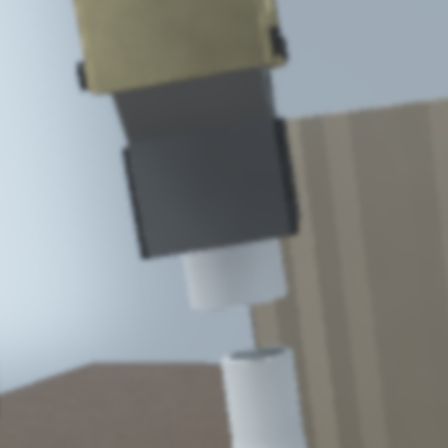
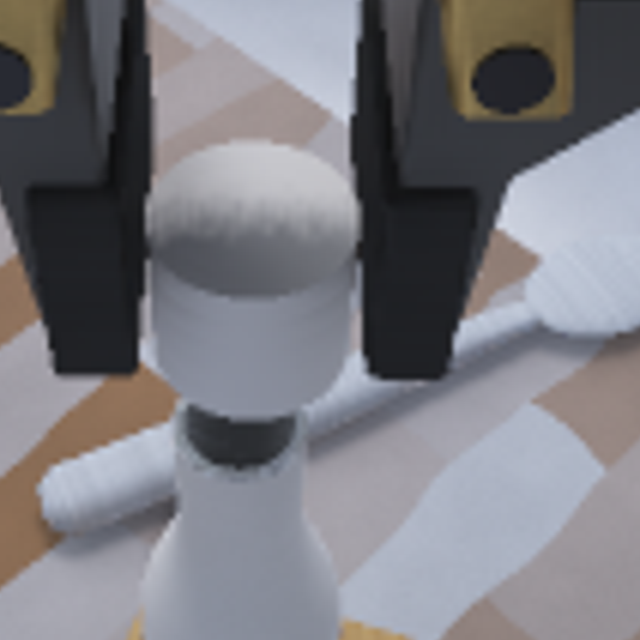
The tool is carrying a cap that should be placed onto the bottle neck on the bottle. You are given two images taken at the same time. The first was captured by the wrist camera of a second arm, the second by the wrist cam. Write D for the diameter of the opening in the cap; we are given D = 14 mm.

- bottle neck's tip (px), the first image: [256, 354]
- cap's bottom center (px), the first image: [239, 300]
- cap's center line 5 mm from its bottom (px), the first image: [234, 272]
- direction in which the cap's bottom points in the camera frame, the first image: [0.17, 0.97, 0.18]
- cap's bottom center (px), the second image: [251, 342]
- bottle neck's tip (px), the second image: [239, 421]
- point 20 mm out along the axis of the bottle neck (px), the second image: [238, 278]
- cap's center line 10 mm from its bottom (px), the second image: [251, 263]
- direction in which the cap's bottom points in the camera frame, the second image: [-0.01, 0.65, 0.76]
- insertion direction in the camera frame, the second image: [-0.01, 0.63, 0.78]
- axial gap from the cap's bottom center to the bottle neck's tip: 9.5 mm
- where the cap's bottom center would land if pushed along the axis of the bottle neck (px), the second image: [251, 405]
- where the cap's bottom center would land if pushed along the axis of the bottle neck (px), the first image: [246, 354]
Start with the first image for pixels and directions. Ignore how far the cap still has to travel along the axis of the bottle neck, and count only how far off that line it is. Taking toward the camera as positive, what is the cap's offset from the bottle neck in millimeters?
-1.1 mm
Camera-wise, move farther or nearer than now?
Nearer
